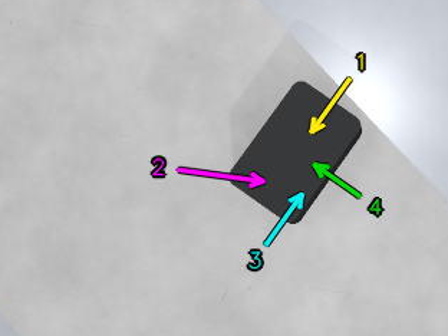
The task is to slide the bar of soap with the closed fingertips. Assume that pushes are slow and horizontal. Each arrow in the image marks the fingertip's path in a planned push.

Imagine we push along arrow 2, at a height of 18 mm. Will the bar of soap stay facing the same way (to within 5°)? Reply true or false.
false

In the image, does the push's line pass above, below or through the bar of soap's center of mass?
Below it

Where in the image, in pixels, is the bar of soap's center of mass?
[297, 153]

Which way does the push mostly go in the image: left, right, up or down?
right
